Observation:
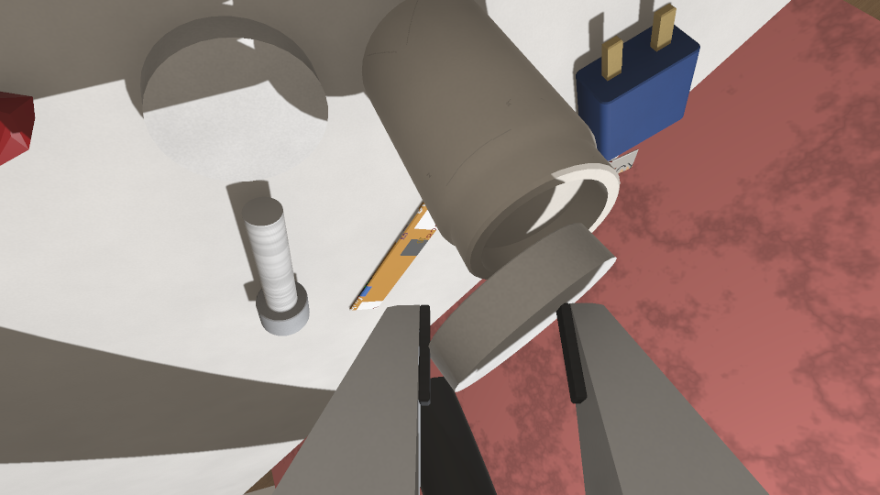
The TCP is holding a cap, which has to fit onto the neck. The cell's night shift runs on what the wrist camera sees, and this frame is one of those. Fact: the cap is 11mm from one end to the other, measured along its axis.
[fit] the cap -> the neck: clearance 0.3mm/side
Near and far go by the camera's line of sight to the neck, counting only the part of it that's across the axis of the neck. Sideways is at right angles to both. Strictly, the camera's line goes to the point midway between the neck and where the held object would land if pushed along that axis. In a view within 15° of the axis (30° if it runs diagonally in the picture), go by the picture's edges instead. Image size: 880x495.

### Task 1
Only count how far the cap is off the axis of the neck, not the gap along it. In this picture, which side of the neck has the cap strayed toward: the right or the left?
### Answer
It has strayed toward the left.
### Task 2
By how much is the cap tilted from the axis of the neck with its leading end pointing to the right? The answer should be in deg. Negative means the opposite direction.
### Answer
-10
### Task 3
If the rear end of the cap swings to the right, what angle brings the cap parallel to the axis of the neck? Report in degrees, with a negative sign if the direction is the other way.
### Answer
-10
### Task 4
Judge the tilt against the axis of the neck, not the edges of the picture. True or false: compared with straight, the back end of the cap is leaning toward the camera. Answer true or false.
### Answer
false
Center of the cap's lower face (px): (506,292)
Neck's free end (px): (544,231)
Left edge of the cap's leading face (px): (433,355)
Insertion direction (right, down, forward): [-0.40, -0.77, 0.50]
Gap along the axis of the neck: 9.6 mm
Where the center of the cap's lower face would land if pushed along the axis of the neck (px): (489,262)
